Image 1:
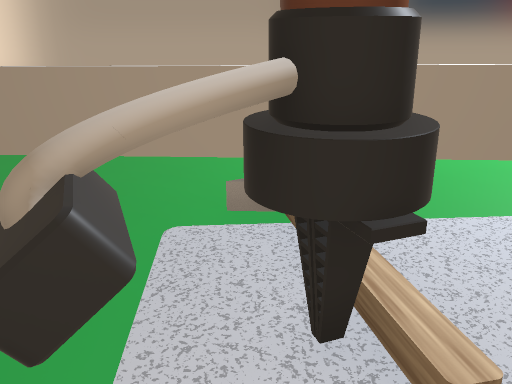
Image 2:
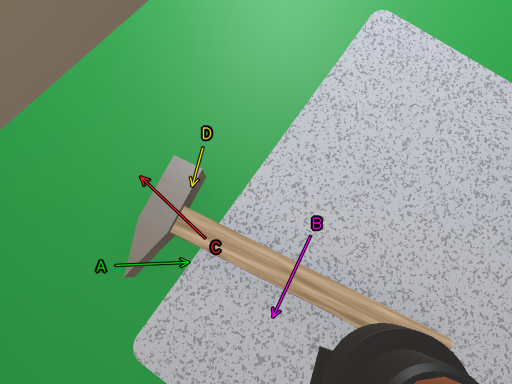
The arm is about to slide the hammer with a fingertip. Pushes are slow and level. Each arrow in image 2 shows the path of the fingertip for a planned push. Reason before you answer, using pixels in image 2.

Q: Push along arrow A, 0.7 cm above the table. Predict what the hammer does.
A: Center of mass: (184, 218)
Path: (115, 265) to (188, 262)
Looking along the push, its line passes 3.7 cm right of the center of mass.
Pushing on the right turns it counterclockwise.
Answer: It slides, and turns counterclockwise by about 40° (seen from above).
